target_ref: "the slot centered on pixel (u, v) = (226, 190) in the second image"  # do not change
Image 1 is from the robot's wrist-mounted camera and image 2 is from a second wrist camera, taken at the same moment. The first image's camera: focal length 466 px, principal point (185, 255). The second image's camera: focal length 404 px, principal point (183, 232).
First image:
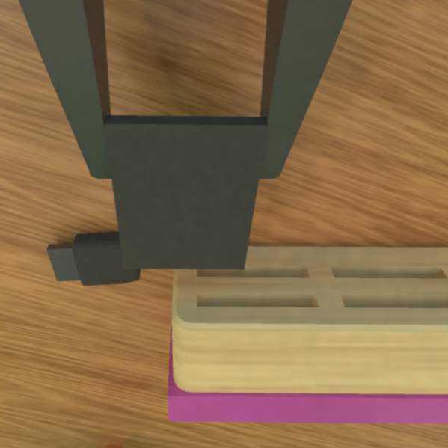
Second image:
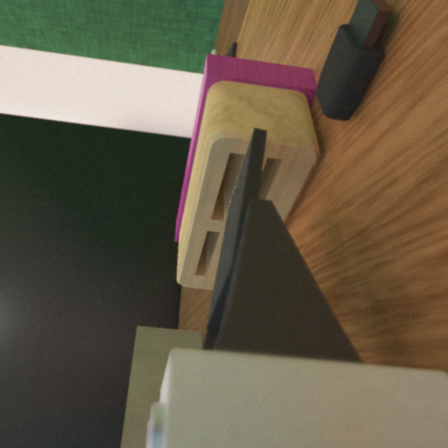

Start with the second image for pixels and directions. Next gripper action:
Swing the grasped panel's rear end 9° right, pivoting on its leading end. Move the grasped panel 6.7 mm left and 20.0 mm farther from the camera. Then guide it straight in.
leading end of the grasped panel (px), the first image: (184, 264)
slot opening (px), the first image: (257, 300)
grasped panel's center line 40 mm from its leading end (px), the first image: (185, 140)
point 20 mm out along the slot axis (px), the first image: (264, 245)
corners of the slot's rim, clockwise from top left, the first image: (197, 293), (315, 294), (318, 307), (197, 306)
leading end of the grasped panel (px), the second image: (246, 172)
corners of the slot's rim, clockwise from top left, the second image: (229, 152), (245, 154), (224, 220), (210, 219)
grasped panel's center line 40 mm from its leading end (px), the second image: (227, 285)
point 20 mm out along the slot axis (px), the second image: (228, 234)
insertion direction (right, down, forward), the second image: [0.04, -0.79, 0.61]
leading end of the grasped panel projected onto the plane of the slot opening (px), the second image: (244, 145)
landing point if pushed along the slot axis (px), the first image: (184, 297)
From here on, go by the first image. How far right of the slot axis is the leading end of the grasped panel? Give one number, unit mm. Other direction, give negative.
-21.1
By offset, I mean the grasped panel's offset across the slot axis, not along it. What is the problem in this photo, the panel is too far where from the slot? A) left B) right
A
